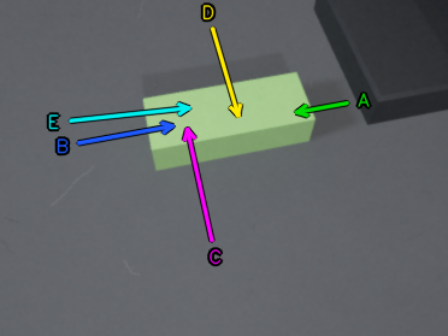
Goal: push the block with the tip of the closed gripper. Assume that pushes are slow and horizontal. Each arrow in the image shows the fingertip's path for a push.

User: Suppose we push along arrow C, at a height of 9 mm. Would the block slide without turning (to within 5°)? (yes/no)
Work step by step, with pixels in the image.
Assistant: The push goes from (211, 240) to (187, 129).
In the image, it goes mostly up.
The center of mass is at (227, 120).
The push's line passes left of the center of mass.
Pushing up, left of the center of mass, turns it clockwise.
Answer: no
